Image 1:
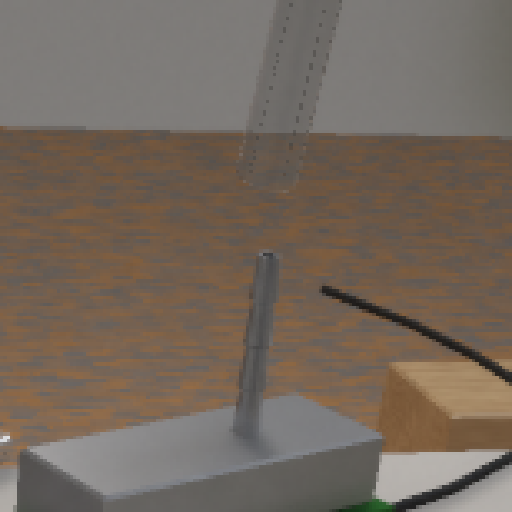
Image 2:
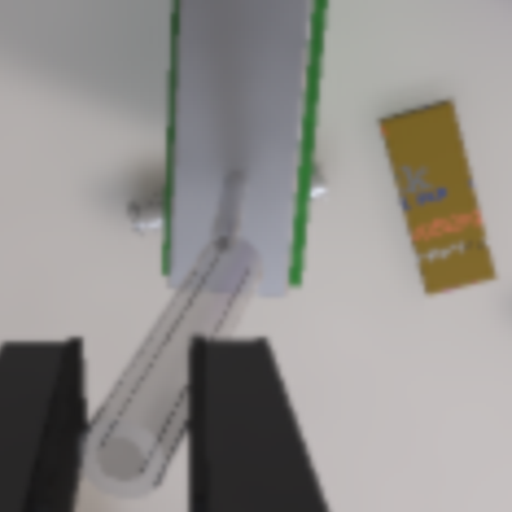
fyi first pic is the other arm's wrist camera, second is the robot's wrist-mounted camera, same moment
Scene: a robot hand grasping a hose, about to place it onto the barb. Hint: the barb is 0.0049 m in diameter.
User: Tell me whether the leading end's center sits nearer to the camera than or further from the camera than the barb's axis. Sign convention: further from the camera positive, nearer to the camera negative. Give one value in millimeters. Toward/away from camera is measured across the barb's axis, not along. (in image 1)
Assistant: 0.8
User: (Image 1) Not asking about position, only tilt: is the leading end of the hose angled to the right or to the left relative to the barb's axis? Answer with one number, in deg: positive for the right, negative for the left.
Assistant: -6
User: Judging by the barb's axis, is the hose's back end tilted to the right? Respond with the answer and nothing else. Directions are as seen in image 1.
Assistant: yes
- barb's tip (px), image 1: (269, 254)
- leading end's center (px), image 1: (265, 179)
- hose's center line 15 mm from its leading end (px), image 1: (289, 82)
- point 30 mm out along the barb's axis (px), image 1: (296, 54)
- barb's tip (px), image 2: (222, 243)
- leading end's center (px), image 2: (231, 266)
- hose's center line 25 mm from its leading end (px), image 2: (188, 341)
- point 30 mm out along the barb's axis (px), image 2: (204, 326)
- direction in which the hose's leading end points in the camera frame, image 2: [0.22, -0.39, 0.90]
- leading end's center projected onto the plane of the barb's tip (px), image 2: (237, 238)
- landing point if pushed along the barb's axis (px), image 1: (255, 252)
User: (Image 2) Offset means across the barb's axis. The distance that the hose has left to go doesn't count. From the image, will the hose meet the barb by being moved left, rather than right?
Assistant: Yes
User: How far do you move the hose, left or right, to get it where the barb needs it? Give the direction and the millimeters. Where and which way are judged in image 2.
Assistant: 2.0 mm left
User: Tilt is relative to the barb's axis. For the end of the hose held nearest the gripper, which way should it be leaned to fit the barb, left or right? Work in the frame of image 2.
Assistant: right
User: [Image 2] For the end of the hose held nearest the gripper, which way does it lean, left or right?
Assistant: left
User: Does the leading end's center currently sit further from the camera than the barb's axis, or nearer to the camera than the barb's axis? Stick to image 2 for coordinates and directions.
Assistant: nearer
